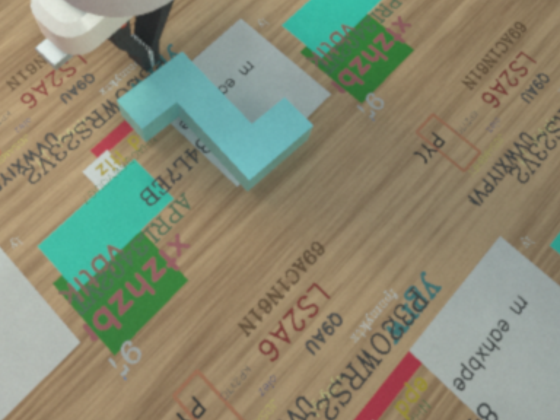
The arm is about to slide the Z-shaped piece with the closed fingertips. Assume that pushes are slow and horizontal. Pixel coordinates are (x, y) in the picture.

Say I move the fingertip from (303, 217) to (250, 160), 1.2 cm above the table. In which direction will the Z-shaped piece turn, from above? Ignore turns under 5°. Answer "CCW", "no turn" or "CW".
no turn
